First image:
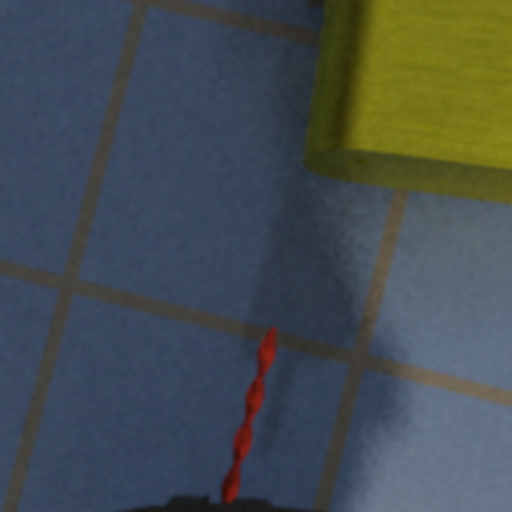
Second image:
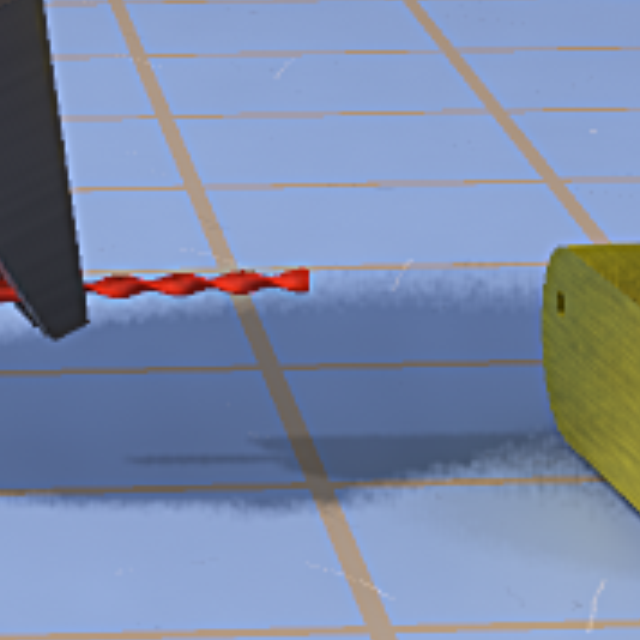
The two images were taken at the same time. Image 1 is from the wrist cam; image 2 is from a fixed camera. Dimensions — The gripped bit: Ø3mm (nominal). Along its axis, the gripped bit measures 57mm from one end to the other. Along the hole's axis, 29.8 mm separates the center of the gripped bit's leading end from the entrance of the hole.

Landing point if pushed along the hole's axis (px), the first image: (299,149)
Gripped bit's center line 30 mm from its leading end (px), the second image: (69,288)
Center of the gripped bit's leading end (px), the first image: (273,327)

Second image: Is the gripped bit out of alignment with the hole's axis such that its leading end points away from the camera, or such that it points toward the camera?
Toward

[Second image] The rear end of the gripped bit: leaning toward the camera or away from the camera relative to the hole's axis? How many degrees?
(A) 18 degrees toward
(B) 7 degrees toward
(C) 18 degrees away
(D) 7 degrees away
D
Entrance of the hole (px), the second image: (560,303)
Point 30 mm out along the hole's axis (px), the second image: (324,314)
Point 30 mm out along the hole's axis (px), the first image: (332,338)
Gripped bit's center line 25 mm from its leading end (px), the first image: (233,474)
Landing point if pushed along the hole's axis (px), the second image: (538,270)
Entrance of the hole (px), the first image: (358,160)
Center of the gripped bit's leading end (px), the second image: (308,280)
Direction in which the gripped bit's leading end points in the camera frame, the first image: [0.26, -0.96, -0.01]
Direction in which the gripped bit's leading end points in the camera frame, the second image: [1.00, -0.03, 0.04]

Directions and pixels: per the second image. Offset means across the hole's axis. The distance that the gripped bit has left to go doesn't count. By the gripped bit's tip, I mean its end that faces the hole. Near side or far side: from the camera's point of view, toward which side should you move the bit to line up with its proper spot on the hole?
Near side

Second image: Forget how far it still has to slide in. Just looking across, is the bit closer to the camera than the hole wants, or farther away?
farther away
